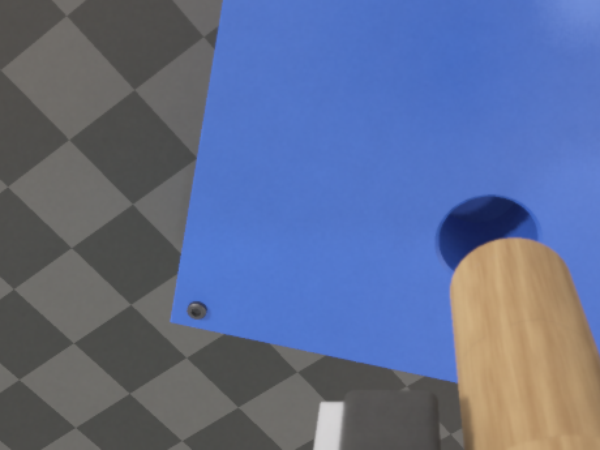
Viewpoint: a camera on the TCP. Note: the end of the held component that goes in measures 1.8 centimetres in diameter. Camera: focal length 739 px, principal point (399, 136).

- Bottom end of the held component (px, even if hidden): (510, 286)
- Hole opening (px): (488, 242)
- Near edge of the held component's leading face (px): (501, 241)
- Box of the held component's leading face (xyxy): [457, 241, 563, 328]
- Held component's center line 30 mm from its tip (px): (544, 443)
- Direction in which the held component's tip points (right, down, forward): [0.01, -0.40, 0.92]
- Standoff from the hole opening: 41.6 mm
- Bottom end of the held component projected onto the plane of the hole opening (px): (483, 165)

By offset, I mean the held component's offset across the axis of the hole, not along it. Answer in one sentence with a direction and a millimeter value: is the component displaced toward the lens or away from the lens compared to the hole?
It is displaced 17.9 mm toward the lens.

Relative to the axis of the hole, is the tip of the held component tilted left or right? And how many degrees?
0°
